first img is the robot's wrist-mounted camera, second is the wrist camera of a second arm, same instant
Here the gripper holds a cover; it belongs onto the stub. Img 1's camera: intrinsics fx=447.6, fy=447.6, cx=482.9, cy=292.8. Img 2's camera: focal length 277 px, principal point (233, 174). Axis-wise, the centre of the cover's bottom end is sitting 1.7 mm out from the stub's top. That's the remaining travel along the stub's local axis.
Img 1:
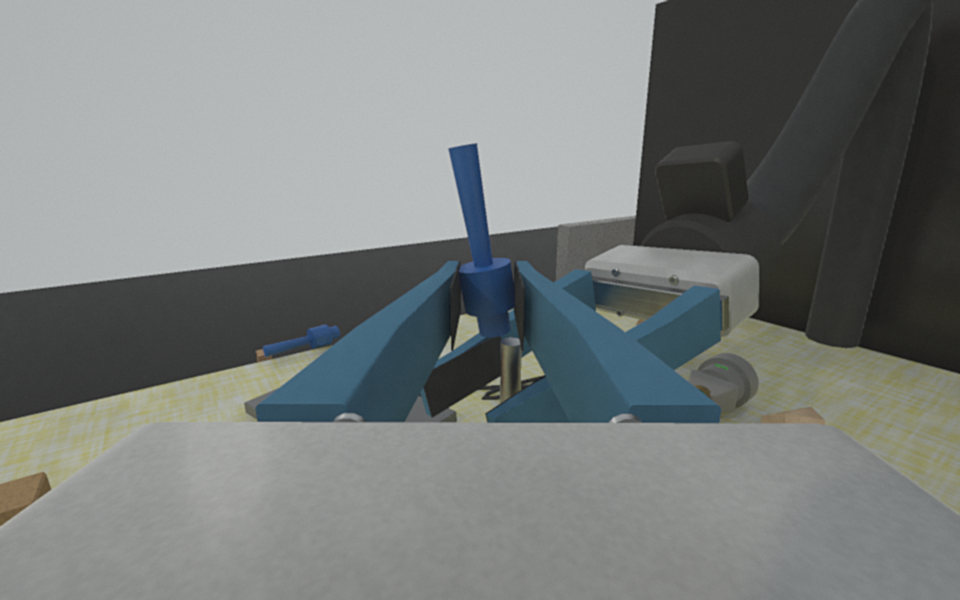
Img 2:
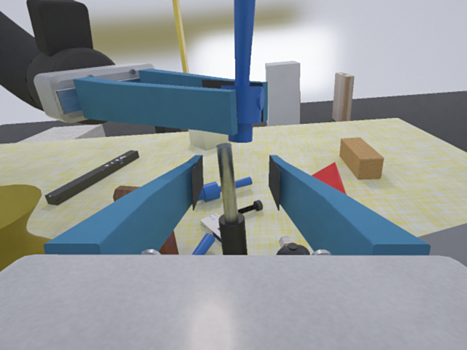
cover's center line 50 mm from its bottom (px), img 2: (243, 37)
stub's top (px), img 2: (223, 145)
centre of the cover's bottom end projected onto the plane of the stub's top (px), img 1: (495, 335)
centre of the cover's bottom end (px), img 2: (240, 140)
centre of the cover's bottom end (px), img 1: (495, 331)
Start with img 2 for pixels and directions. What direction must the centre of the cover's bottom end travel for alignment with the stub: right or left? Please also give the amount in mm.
left, 8.9 mm
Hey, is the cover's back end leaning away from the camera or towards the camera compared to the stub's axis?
away
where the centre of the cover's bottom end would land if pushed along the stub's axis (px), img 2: (240, 143)
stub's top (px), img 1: (511, 341)
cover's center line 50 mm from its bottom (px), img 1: (473, 207)
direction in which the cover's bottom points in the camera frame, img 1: [0.17, 0.94, 0.28]
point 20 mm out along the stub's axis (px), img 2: (220, 107)
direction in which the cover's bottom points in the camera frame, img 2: [-0.02, 0.95, 0.30]
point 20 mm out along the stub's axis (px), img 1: (511, 292)
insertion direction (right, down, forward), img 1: [0.00, 0.96, 0.29]
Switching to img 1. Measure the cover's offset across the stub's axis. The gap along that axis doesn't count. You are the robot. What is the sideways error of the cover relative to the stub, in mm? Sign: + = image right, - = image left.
-6.3 mm
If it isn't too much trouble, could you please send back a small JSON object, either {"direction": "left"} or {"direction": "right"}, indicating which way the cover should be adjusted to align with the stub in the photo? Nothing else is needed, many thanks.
{"direction": "right"}
